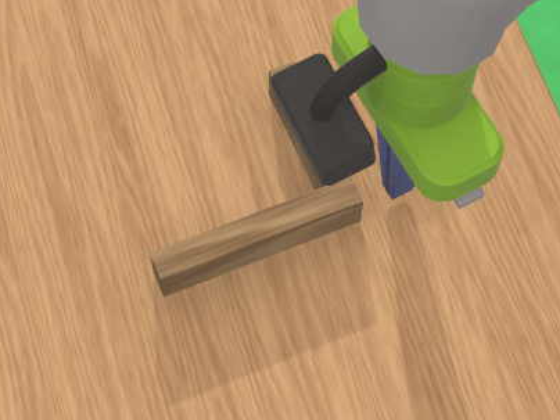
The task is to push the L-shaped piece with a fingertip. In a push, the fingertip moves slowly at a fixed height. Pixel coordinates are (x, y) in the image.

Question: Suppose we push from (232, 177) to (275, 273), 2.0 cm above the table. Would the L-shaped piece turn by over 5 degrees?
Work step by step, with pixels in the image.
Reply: In the image, it goes mostly down.
The center of mass is at (278, 194).
The push's line passes left of the center of mass.
Pushing down, left of the center of mass, turns it counterclockwise.
Answer: Yes
